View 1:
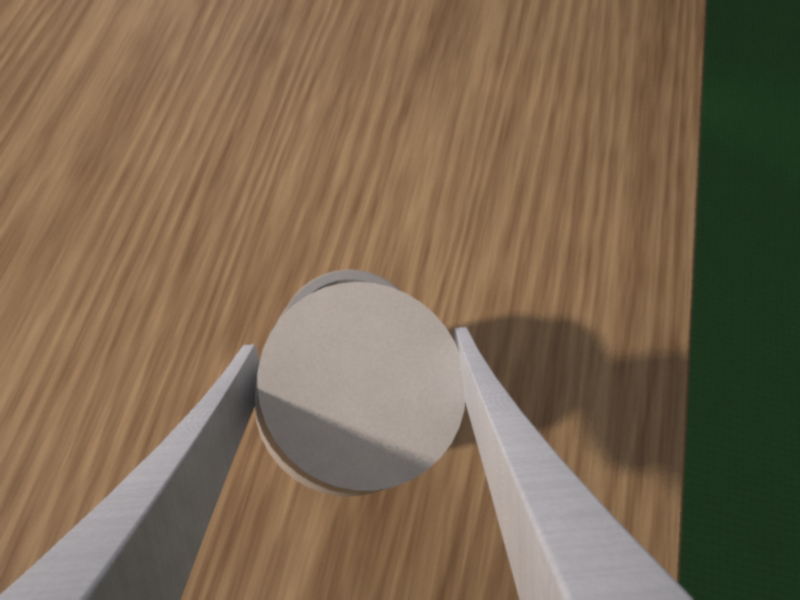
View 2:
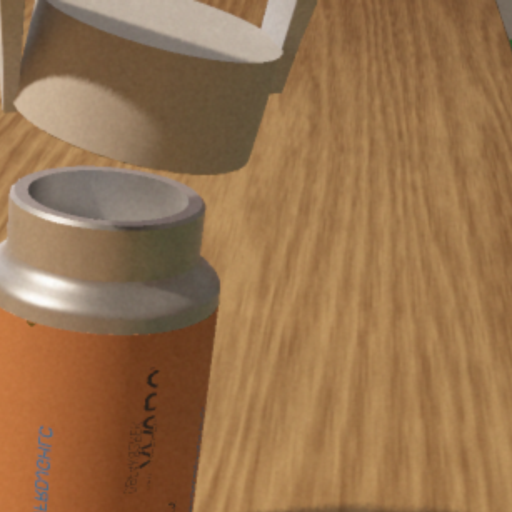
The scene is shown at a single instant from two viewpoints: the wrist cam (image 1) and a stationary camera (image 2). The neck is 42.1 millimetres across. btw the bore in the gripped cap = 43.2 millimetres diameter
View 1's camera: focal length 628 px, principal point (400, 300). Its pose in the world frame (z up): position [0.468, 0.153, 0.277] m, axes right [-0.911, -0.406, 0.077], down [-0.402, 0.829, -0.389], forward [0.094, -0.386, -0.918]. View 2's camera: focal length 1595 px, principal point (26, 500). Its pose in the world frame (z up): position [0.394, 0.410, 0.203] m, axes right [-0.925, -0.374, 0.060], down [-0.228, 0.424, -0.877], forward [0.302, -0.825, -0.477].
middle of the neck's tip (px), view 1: (350, 331)
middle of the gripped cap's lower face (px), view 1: (349, 399)
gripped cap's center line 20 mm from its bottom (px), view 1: (364, 381)
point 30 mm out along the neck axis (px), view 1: (350, 291)
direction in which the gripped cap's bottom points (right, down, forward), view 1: [-0.24, 0.34, 0.91]
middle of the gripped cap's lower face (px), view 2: (131, 127)
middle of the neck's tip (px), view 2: (108, 194)
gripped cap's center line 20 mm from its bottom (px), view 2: (159, 25)
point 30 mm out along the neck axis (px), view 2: (120, 52)
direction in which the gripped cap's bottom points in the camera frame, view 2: [-0.23, 0.84, 0.49]
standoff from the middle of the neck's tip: 22 mm
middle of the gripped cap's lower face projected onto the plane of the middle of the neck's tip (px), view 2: (121, 235)
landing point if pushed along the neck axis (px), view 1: (349, 418)

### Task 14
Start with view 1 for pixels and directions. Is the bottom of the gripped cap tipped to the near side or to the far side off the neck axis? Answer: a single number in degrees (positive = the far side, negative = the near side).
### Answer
+2

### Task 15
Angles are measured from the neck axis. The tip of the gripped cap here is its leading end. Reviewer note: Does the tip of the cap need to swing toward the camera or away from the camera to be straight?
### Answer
The tip needs to swing 2° toward the camera.

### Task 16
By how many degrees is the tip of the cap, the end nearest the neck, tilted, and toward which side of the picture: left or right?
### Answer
10° to the left

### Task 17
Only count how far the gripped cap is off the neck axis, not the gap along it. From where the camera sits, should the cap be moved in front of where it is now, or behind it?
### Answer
behind

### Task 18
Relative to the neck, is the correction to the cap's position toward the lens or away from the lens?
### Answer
Away from the lens
